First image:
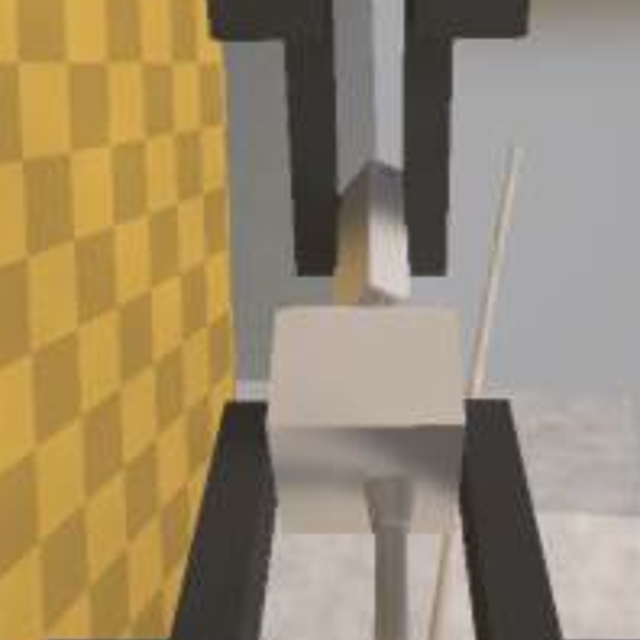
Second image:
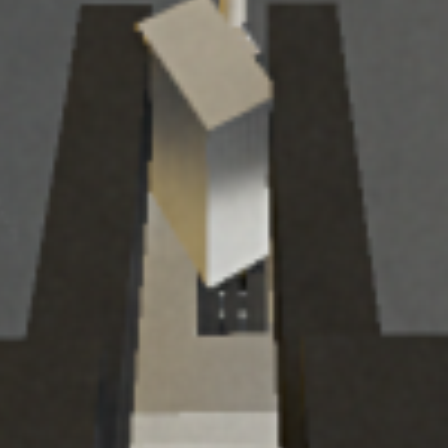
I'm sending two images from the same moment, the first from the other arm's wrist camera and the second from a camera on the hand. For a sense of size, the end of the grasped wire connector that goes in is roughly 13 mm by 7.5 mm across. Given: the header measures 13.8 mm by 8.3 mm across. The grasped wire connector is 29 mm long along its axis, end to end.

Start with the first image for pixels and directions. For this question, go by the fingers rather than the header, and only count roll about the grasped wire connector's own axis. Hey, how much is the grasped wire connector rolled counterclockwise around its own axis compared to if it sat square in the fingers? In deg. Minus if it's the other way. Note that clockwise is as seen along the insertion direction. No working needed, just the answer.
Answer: 30
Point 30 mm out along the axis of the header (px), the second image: (234, 113)
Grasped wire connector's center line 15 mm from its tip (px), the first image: (370, 243)
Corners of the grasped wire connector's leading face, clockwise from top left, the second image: (150, 195), (208, 164), (267, 255), (208, 290)
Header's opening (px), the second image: (232, 275)
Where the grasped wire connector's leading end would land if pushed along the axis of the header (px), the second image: (208, 276)
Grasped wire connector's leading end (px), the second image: (208, 224)
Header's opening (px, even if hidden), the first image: (387, 364)

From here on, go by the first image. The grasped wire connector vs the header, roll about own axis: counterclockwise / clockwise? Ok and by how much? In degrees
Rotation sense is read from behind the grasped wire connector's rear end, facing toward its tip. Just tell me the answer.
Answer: 30° counterclockwise

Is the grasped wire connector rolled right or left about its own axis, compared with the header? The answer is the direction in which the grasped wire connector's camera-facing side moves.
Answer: Right
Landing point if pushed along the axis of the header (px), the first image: (370, 363)
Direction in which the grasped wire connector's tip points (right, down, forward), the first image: [0.00, 0.67, -0.74]
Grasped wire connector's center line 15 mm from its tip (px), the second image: (207, 142)
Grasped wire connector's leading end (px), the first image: (370, 311)

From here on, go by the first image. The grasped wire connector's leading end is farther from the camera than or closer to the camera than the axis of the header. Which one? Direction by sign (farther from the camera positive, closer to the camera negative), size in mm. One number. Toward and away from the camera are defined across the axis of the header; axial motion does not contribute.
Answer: -0.1
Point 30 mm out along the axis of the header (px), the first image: (385, 224)

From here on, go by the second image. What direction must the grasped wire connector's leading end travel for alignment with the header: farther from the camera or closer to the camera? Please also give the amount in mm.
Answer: 0.1 mm farther

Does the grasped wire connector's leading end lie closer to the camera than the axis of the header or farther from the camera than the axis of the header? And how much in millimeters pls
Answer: 0.1 mm closer
